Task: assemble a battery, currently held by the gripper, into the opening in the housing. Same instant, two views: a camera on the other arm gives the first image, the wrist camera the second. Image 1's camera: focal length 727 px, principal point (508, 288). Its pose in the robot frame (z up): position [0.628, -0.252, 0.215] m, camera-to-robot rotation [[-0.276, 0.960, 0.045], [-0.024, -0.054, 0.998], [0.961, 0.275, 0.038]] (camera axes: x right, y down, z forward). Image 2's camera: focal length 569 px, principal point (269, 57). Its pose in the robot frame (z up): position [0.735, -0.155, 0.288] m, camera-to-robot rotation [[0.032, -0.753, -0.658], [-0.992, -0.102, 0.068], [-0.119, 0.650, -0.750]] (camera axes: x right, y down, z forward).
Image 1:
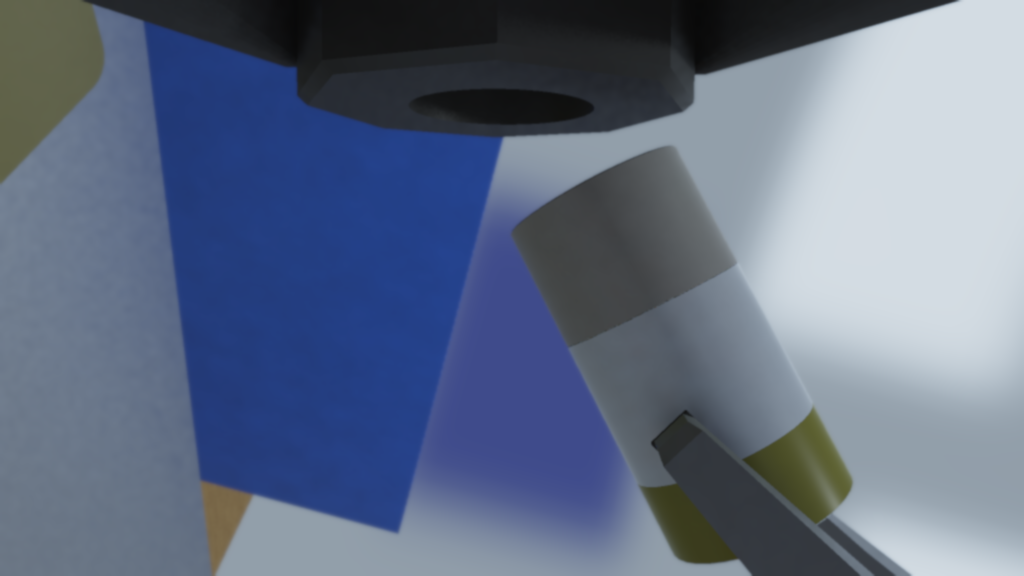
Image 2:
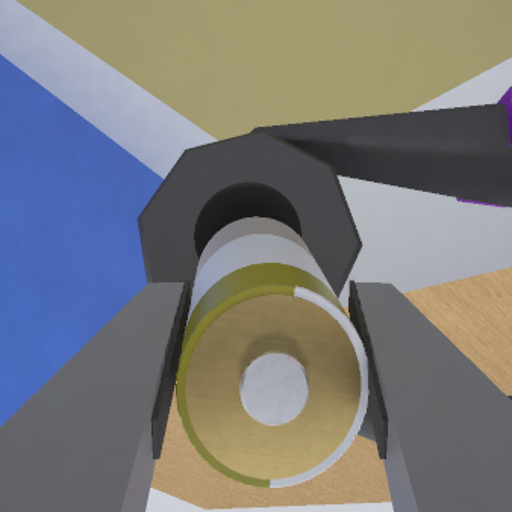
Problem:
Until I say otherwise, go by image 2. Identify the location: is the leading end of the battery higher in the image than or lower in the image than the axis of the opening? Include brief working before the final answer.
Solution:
Leading end at (255, 276), opening at (247, 233)
Gap along the axis ≈ 12.0 mm
Pushed straight in, it lands at (257, 288)
Its miss has a component of 55.5 px down in the image
Scale that way ≈ 4.21 px/mm
Offset = 55.5 / 4.21 = 13.2 mm
Answer: lower
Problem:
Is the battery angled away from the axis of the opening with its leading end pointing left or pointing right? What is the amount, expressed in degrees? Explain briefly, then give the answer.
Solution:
Leading end at (255, 276)
50 mm back along its center line: (274, 385)
If it were straight, that would be at (249, 197)
The difference has a component of 26.0 px right
At about 7.17 px/mm, that's 26.0 / 7.17 = 3.6 mm
Its rear end leans asin(3.6 / 50) = 4° that way, so its leading end points left
Answer: 4° left
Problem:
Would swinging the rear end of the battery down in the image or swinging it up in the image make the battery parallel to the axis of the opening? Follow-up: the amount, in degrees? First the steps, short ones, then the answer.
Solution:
Leading end at (255, 276)
50 mm back along its center line: (274, 385)
If it were straight, that would be at (249, 197)
The difference has a component of 178.1 px down in the image
At about 7.55 px/mm, that's 178.1 / 7.55 = 23.6 mm
Its rear end leans asin(23.6 / 50) = 28° that way, so its leading end points up in the image
Answer: 28° up
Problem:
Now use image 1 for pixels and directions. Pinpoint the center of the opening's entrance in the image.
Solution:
(501, 108)
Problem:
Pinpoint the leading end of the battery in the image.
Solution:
(591, 191)
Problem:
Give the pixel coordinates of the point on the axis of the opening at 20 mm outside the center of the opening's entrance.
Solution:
(499, 246)
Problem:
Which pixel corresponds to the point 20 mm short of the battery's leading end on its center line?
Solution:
(657, 317)
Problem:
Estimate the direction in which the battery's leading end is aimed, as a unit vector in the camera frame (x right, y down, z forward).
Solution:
[-0.45, -0.89, 0.07]
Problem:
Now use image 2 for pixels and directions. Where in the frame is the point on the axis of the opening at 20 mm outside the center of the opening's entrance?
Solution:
(244, 206)
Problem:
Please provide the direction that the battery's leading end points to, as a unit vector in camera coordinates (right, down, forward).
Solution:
[-0.07, 0.10, 0.99]
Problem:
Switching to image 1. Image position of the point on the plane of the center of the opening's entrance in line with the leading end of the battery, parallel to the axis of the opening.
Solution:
(593, 105)
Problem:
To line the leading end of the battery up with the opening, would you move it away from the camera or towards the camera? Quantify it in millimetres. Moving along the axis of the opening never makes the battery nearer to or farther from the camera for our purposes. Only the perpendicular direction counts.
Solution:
3.1 mm away
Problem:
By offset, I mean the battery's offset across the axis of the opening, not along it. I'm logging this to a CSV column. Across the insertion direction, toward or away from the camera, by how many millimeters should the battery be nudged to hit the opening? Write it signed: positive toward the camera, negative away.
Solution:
-3.1
